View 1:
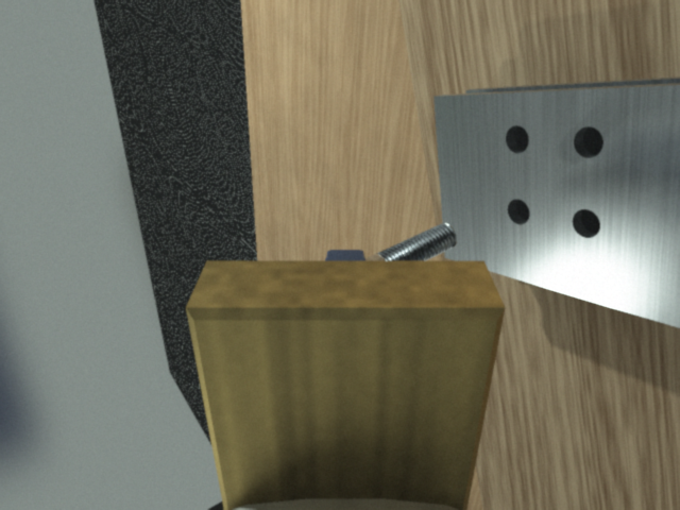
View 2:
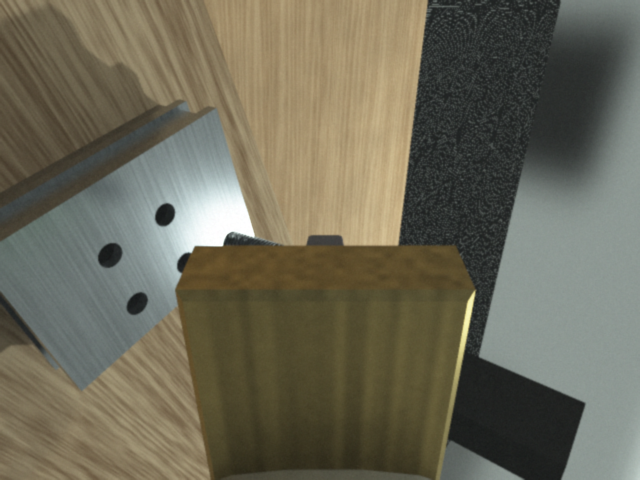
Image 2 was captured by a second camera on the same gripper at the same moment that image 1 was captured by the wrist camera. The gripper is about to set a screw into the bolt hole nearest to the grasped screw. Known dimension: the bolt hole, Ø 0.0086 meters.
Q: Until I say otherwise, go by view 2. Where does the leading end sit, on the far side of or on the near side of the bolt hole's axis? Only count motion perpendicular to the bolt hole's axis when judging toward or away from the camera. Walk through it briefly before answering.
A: View 2: leading end at (230, 242), bolt hole at (165, 214)
View 1: leading end at (448, 235), bolt hole at (518, 211)
Let g be the gap along the axis, d the offset away from view 2's camera, and s the offset downward in view 2
s ≈ 0.0 mm
In view 2 it looks 21.8 mm out along the axis: 0.67 g + 0.75 d = 21.8
In view 1 it looks -1.2 mm across the axis (down is positive): -0.99 d - 0.17 s = -1.2
Solving: g = 31.2 mm, d = 1.2 mm
Final answer: far side
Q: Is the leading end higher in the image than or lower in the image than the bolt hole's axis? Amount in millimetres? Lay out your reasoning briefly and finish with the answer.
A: Leading end at (230, 242), bolt hole at (165, 214)
Gap along the axis ≈ 31.3 mm
Pushed straight in, it lands at (167, 216)
Its miss has a component of 0.0 px toward the bottom of the picture
Scale that way ≈ 2.84 px/mm
Offset = 0.0 / 2.84 = 0.0 mm
Final answer: 0.0 mm
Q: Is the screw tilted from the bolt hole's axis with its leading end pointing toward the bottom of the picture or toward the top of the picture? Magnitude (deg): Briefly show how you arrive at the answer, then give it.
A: Leading end at (230, 242)
10 mm back along its center line: (253, 249)
If it were straight, that would be at (253, 252)
The difference has a component of 2.4 px toward the top of the picture
At about 3.22 px/mm, that's 2.4 / 3.22 = 0.7 mm
Its back end leans asin(0.7 / 10) = 4° that way, so its leading end points toward the bottom of the picture
Final answer: 4° down
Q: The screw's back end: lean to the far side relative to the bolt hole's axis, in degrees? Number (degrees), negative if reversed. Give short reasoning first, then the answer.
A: If it were straight, the screw would be seen about 50° from end-on
It's seen about 47° from end-on
Its back end leans 50 - 47 = 3° to the near side, so its leading end points to the far side
Final answer: -3
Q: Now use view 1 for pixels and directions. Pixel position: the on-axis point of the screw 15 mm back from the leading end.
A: (409, 253)
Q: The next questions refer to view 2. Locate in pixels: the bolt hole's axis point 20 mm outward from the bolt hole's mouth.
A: (204, 231)
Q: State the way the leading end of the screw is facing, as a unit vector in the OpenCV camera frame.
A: [-0.82, -0.21, 0.54]
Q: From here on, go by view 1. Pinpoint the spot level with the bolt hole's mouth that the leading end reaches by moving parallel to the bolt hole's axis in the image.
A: (516, 208)
